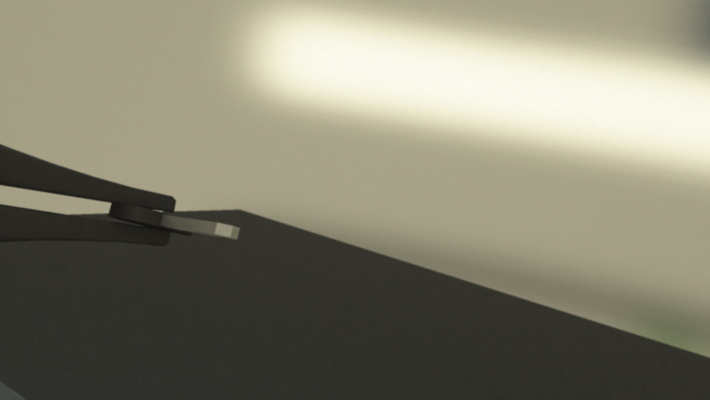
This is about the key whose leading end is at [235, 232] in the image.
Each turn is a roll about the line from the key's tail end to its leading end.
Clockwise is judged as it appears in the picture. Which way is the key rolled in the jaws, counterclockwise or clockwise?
clockwise

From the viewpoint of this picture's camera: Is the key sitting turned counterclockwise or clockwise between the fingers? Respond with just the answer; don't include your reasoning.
clockwise

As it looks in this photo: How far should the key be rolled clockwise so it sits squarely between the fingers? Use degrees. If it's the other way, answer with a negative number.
-6
